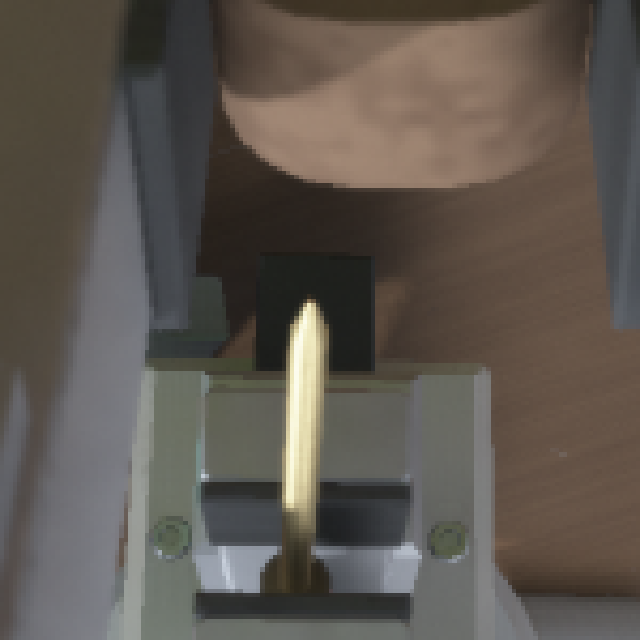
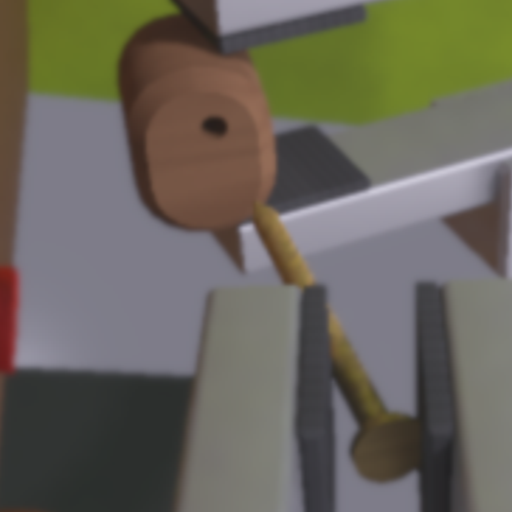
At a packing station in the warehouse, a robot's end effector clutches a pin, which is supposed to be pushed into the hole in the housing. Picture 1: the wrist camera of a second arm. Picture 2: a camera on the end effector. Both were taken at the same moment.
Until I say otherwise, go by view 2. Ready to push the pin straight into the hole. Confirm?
Not yet. Swing the pin's back end 6° left and 3° farther from the camera, pivoting on its tip. Move the pin 1.8 mm left and 1.5 mm farther from the camera. Then push it straight in.
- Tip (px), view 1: [311, 299]
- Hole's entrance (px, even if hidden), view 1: [331, 107]
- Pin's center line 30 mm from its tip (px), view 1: [298, 528]
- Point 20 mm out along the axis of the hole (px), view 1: [340, 288]
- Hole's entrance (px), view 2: [214, 128]
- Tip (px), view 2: [255, 202]
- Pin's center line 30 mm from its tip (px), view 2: [350, 377]
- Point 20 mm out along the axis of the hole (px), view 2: [242, 228]
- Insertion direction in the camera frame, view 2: [-0.22, -0.64, 0.74]
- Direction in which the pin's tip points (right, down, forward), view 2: [-0.31, -0.57, 0.76]
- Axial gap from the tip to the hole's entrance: 18.7 mm
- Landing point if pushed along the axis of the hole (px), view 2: [227, 110]
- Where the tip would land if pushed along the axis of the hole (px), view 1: [298, 131]
